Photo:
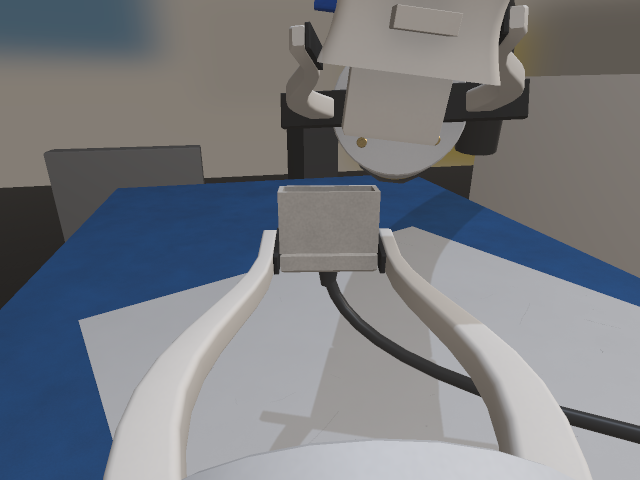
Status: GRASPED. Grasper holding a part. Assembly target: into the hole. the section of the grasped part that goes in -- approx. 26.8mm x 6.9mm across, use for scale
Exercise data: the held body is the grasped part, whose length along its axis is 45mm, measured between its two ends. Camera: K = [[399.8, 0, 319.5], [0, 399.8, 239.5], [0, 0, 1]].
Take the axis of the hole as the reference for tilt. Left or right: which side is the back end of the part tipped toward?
Right
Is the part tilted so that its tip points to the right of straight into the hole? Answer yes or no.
no
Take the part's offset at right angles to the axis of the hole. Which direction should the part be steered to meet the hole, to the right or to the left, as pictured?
It should be steered to the left.
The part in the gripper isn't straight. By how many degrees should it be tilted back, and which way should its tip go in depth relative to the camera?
6°, tip toward the camera
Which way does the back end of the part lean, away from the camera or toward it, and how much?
Toward the camera, 6 degrees.
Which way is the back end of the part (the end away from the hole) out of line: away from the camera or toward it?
Toward it
